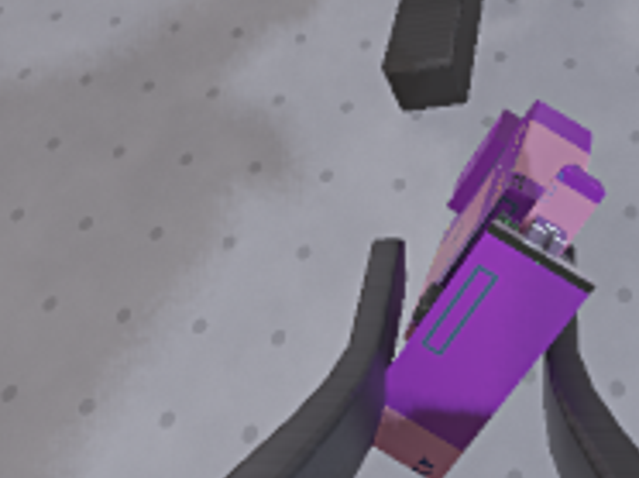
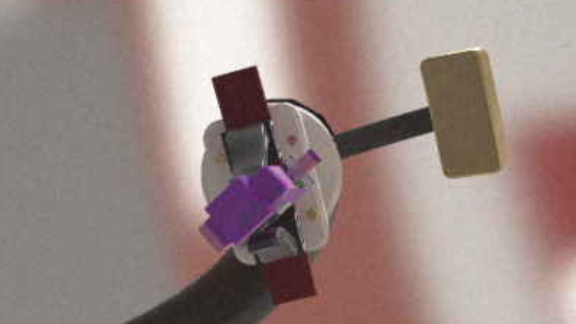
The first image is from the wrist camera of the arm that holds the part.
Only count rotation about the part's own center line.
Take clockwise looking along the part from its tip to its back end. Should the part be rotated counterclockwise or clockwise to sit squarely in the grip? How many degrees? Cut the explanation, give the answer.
Clockwise, 29°
